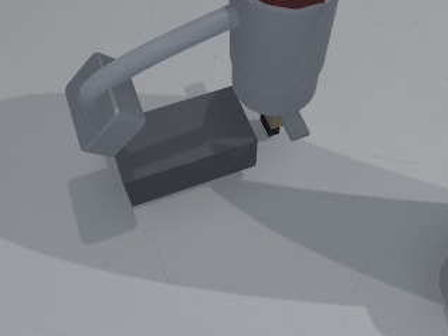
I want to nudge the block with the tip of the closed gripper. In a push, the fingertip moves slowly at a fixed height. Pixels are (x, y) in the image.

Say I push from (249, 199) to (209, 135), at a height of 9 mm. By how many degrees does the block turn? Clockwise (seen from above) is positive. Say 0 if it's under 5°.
-45
